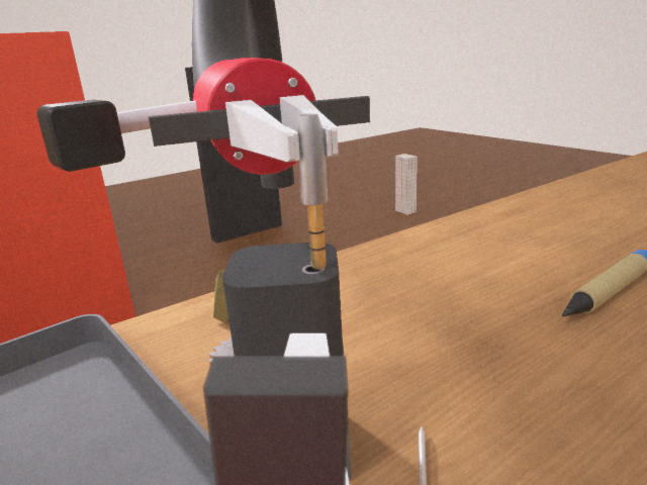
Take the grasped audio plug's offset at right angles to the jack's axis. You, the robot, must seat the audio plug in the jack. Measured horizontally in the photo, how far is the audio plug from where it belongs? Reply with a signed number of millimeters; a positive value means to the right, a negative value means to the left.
+2.5 mm
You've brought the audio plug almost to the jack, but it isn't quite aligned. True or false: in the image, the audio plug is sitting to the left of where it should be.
False
